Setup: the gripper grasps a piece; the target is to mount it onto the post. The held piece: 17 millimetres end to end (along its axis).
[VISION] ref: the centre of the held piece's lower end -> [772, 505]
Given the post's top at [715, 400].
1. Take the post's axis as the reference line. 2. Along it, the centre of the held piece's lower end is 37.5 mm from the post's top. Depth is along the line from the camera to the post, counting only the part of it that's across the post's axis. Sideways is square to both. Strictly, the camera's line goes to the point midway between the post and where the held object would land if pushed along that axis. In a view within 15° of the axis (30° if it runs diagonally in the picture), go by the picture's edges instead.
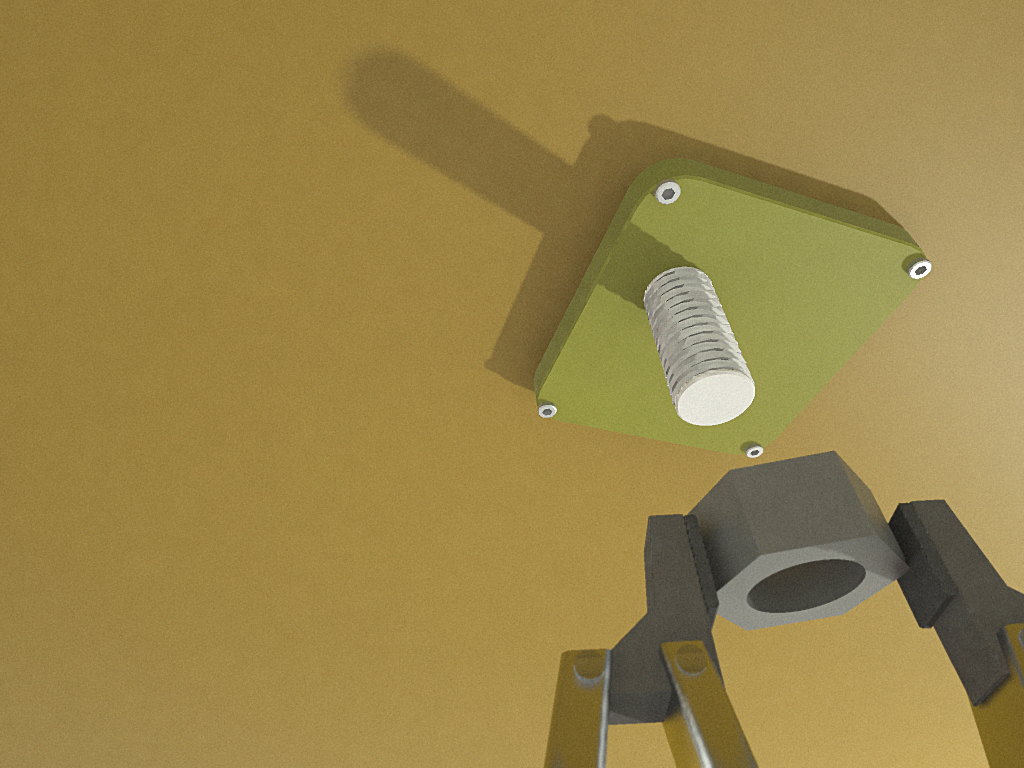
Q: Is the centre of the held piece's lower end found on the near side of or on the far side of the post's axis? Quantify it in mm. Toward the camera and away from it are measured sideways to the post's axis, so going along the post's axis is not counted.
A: near side, 9.5 mm

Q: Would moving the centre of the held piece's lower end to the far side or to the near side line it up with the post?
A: far side

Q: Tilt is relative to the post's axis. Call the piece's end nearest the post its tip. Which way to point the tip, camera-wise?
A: Away from the camera.

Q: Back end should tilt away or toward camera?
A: toward

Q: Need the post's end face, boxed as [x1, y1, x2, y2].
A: [678, 374, 753, 425]

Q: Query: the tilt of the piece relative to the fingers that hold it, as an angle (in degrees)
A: 6°

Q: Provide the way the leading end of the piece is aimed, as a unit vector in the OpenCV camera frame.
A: [-0.10, -0.75, 0.66]

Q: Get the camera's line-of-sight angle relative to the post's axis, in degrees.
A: 50°

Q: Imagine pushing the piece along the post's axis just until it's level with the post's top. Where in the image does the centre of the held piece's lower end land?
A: [721, 370]
